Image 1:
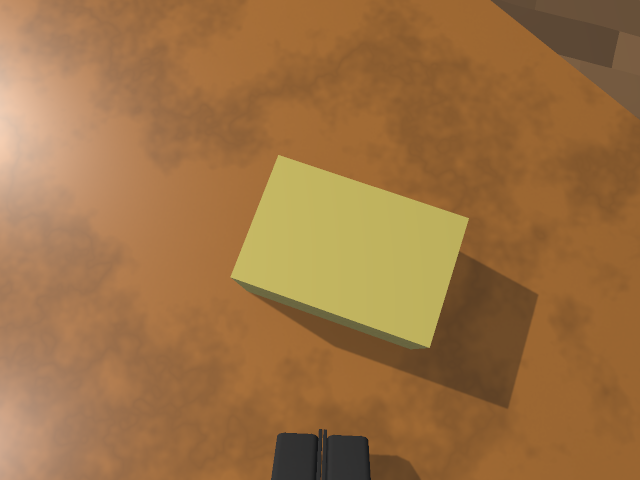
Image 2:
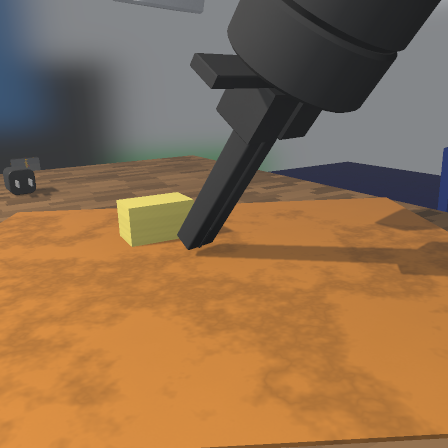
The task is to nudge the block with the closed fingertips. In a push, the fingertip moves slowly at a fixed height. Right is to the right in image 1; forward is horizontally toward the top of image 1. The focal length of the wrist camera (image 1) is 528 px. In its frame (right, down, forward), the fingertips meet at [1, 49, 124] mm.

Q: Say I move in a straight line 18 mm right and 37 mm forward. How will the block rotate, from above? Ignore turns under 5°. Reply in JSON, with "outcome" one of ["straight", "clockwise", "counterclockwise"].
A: {"outcome": "counterclockwise"}
